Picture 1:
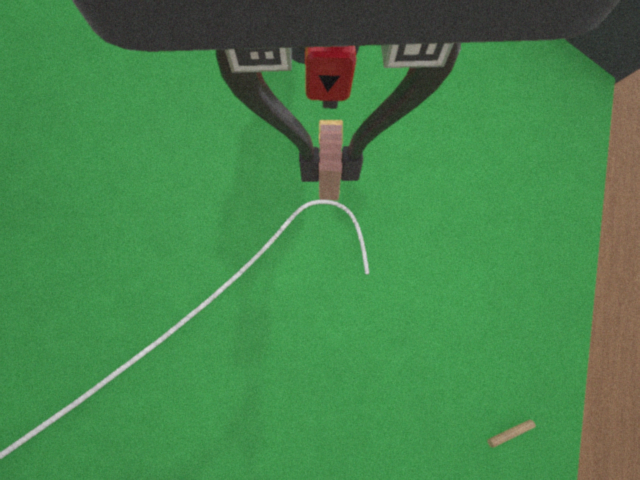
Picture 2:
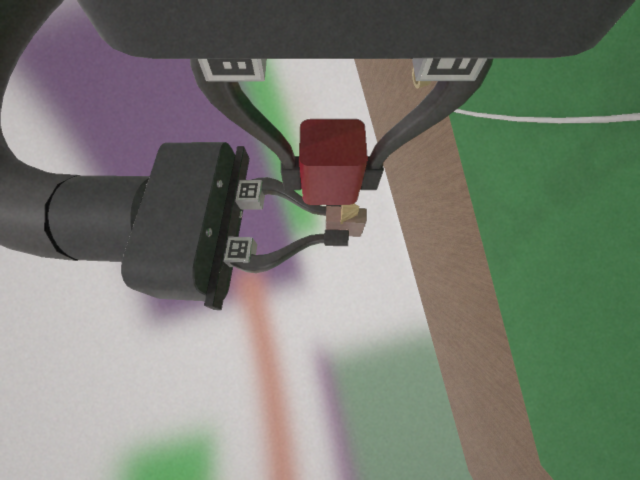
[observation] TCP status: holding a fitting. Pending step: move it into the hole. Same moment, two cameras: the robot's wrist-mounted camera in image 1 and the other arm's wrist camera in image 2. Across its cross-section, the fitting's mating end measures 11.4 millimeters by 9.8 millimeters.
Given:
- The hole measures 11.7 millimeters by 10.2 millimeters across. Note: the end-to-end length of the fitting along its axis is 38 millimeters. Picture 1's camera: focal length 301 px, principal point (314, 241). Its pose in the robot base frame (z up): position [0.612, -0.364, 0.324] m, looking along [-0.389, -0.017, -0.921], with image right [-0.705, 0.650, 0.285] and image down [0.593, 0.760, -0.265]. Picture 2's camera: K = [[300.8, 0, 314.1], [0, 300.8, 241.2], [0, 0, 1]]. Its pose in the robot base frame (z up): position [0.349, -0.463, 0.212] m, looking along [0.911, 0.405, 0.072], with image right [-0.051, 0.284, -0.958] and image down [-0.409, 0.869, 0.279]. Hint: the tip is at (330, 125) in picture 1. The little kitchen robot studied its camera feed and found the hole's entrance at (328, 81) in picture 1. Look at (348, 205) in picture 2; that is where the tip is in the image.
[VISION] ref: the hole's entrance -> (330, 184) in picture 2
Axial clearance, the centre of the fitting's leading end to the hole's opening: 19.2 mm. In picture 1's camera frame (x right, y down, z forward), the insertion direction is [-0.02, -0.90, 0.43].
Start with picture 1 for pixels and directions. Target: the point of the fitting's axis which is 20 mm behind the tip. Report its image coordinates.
(330, 155)
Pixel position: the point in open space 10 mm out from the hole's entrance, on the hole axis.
(329, 95)
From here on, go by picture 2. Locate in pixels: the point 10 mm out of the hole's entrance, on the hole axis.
(330, 195)
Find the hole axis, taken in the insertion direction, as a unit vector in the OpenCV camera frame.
[-0.01, -0.38, -0.92]
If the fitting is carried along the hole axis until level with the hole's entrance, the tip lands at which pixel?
(351, 186)
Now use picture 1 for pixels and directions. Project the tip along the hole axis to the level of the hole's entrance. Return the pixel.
(329, 99)
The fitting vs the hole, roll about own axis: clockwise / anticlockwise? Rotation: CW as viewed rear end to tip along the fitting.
anticlockwise
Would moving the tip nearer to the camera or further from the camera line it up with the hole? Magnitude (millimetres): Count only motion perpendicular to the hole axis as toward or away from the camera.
10.6 mm nearer
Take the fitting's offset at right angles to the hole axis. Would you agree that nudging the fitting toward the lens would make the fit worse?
No
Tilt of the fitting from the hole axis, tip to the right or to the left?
right
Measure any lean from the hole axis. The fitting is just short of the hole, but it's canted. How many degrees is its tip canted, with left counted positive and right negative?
-4°
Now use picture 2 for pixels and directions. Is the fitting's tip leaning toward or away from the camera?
It's leaning toward the camera.
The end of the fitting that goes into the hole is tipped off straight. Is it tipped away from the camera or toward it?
toward
